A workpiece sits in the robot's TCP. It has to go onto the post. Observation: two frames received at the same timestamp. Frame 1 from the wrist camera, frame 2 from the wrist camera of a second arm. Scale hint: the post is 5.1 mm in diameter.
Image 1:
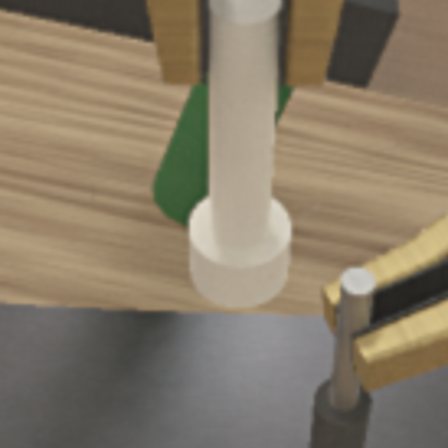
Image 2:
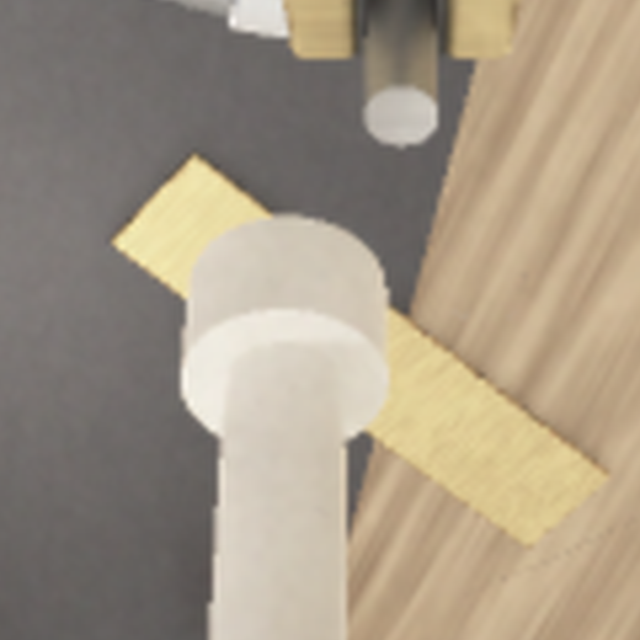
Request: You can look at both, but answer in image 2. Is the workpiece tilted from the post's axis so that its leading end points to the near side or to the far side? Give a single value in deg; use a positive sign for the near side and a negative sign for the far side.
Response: 0
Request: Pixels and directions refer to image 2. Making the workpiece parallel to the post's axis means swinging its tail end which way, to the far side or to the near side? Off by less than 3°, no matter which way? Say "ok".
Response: ok
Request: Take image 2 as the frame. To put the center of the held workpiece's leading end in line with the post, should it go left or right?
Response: right
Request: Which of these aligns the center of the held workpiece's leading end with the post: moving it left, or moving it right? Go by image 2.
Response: right
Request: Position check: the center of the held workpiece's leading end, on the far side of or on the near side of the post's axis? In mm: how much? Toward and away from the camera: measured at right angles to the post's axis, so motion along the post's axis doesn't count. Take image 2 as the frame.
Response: far side, 16.1 mm
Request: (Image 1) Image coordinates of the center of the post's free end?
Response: [358, 281]
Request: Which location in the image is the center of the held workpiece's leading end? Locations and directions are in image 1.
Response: [239, 269]
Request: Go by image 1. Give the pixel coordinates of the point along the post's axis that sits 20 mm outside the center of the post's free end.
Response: [369, 189]
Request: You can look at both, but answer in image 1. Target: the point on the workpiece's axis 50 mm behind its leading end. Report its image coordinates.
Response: [244, 5]
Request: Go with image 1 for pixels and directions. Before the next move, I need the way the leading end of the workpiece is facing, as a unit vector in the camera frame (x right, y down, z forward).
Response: [-0.02, 0.72, 0.69]
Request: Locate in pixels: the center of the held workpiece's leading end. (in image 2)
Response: [287, 288]
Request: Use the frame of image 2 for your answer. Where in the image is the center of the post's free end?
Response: [401, 116]
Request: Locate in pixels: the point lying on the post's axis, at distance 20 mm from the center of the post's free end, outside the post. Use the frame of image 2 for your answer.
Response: [401, 320]
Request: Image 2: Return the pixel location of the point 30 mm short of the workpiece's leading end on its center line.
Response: [279, 614]
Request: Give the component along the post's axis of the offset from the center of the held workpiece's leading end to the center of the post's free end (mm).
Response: 0.6 mm
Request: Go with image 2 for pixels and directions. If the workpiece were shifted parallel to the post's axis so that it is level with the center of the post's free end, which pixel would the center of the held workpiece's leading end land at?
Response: [287, 282]
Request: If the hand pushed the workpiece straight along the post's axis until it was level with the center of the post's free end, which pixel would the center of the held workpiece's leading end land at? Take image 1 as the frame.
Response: [239, 272]
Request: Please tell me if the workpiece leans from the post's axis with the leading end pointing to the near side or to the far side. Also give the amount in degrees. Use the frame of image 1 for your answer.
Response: far side, 1°
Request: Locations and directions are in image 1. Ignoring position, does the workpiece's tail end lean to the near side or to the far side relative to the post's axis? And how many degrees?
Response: near side, 1°
